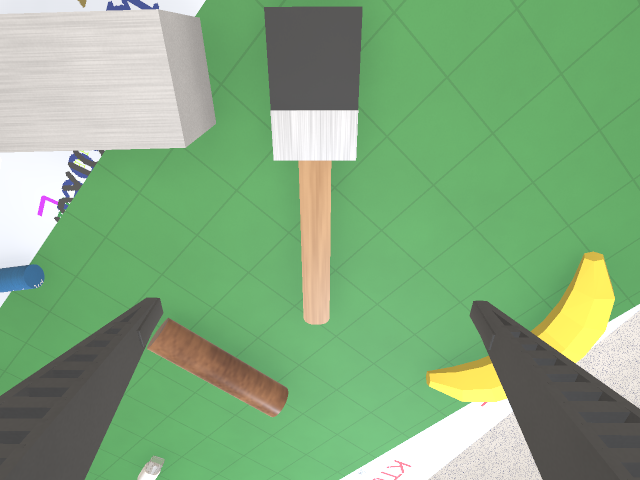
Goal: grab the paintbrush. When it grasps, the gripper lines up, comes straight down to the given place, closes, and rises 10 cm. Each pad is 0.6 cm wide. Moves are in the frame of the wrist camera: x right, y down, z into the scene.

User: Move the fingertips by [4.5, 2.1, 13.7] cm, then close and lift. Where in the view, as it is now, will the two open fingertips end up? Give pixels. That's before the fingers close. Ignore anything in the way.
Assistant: [312, 300] and [454, 302]

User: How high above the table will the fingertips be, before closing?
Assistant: 0.6 cm

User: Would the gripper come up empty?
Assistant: Yes.

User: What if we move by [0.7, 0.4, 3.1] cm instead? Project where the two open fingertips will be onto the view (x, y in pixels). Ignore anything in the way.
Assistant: [213, 301] and [457, 303]

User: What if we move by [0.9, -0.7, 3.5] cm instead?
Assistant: [220, 272] and [458, 274]

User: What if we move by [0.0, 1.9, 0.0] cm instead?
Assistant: [162, 363] and [471, 366]

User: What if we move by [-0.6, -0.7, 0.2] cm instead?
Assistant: [145, 281] and [449, 284]
